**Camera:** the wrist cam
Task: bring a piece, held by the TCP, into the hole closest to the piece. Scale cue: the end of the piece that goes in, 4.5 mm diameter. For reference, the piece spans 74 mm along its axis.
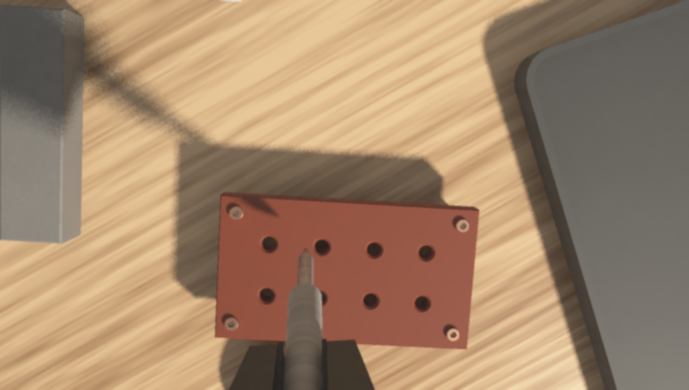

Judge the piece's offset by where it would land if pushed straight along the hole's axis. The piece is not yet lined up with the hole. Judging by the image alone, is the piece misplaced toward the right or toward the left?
Toward the left

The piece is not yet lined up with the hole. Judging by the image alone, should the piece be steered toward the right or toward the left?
Toward the right

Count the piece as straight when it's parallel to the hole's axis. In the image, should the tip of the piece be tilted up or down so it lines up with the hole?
down

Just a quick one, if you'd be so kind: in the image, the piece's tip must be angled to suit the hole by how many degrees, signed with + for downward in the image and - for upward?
+18°

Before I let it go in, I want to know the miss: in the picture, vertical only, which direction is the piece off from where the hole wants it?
Up

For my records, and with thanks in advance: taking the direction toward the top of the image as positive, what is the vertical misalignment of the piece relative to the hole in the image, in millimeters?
+1.5 mm
